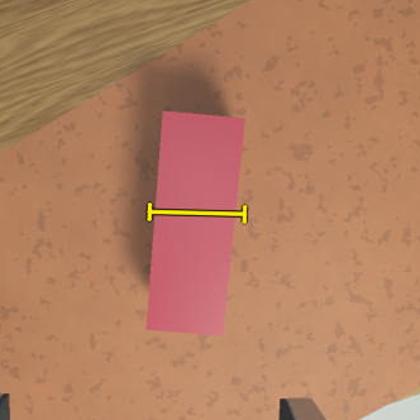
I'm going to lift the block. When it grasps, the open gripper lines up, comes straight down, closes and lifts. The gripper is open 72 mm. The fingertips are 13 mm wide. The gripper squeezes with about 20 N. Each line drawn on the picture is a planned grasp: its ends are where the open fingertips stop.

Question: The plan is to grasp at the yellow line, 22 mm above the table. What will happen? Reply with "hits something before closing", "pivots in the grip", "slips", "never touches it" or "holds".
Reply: holds
